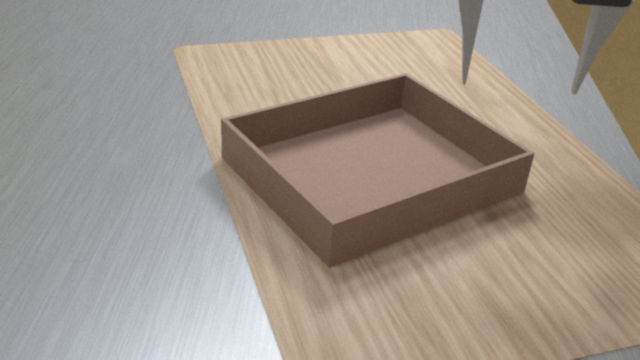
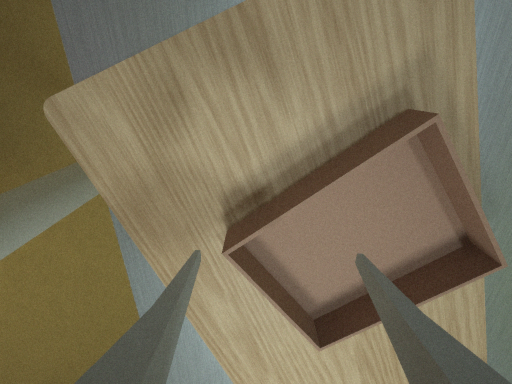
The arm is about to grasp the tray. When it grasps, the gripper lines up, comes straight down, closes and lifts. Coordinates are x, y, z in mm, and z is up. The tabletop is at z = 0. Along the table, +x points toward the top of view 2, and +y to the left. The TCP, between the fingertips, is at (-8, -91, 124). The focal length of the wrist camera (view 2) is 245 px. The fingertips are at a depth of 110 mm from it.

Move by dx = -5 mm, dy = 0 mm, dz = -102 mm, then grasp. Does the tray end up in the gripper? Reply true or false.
false
